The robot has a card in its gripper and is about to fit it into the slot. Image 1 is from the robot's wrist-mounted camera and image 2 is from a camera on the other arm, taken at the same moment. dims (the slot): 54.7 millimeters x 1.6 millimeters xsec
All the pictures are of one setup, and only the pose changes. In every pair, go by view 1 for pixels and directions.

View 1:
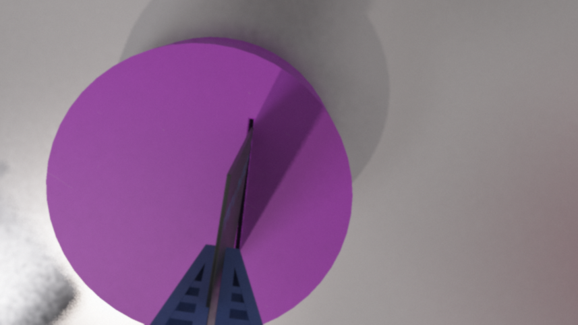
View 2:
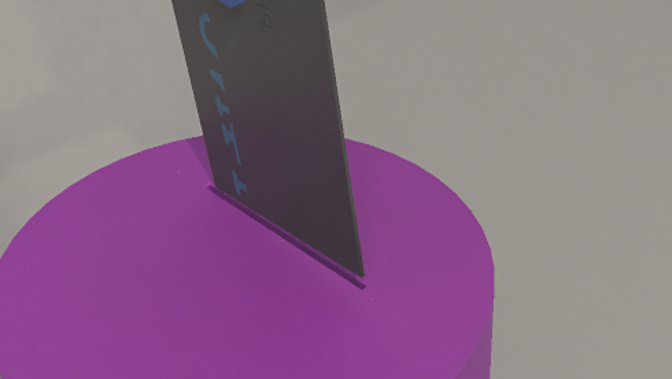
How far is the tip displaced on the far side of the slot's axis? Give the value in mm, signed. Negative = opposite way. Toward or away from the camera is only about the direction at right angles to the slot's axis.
3

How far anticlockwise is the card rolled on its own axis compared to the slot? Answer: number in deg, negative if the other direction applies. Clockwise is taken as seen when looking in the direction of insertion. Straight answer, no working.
-2.8
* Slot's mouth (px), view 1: (243, 191)

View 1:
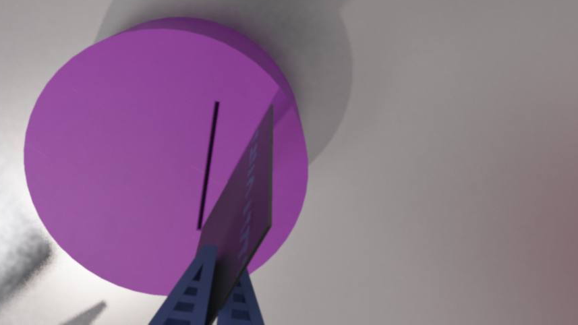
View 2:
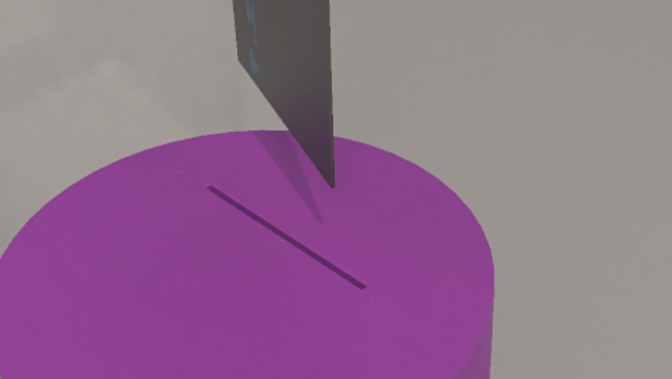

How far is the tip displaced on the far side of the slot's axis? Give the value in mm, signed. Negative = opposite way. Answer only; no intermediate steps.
-10

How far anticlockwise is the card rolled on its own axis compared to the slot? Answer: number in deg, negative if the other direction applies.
-18.7
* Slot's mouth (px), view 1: (208, 168)

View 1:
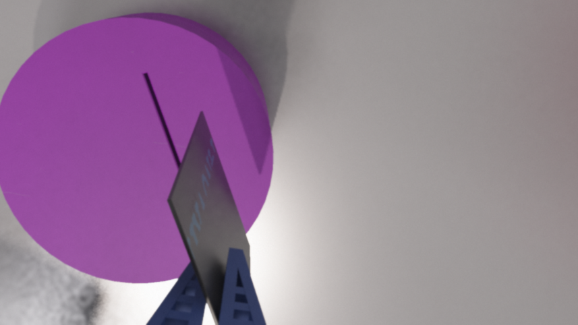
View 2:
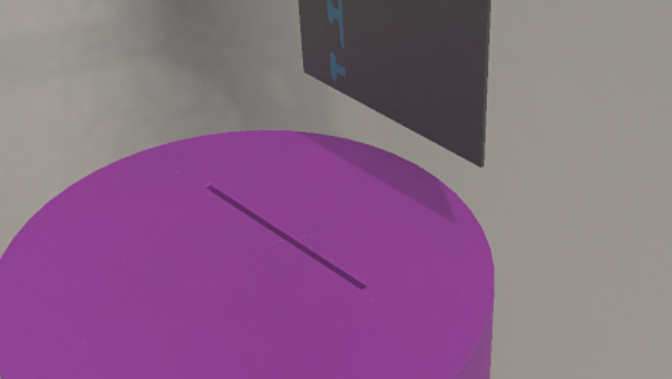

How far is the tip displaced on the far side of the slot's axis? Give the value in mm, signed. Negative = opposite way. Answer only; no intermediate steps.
1

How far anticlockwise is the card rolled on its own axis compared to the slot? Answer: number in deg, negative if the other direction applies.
0.2
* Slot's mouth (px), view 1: (168, 137)

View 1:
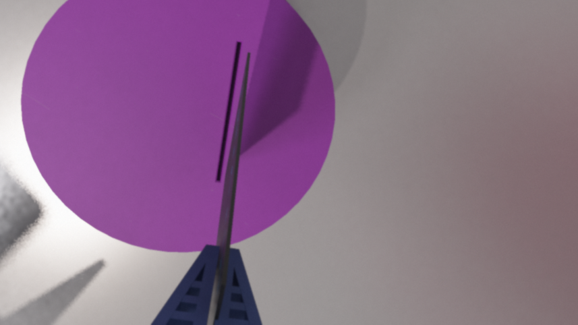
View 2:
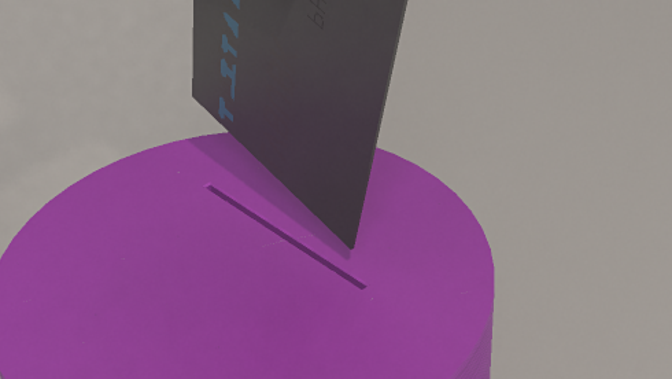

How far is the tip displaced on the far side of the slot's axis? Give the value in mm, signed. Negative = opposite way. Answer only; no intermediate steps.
-3

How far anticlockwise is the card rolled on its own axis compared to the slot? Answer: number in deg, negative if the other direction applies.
0.0
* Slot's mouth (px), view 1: (228, 115)

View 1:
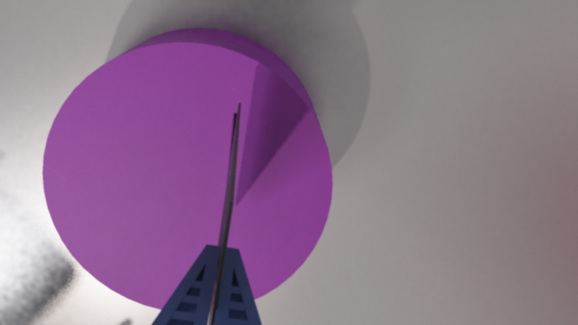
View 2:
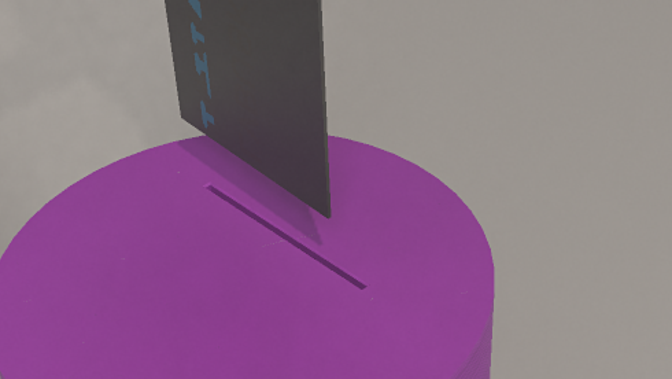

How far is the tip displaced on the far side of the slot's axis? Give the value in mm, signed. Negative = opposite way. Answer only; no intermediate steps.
-8

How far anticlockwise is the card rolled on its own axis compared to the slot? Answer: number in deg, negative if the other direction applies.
-2.7
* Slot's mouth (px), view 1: (230, 181)

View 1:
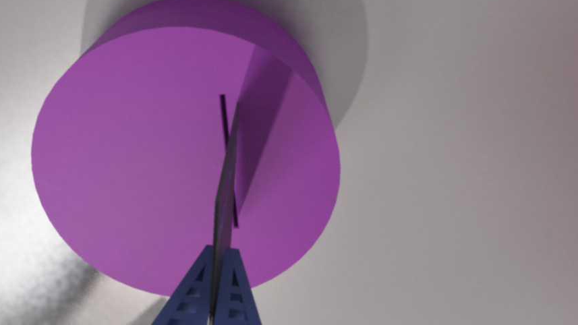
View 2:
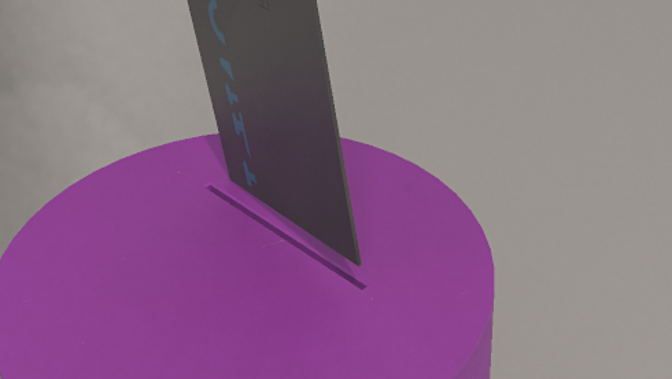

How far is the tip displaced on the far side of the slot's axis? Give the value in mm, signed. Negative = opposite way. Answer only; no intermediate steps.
2

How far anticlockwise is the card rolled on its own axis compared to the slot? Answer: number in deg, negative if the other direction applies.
-7.8
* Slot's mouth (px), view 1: (229, 164)
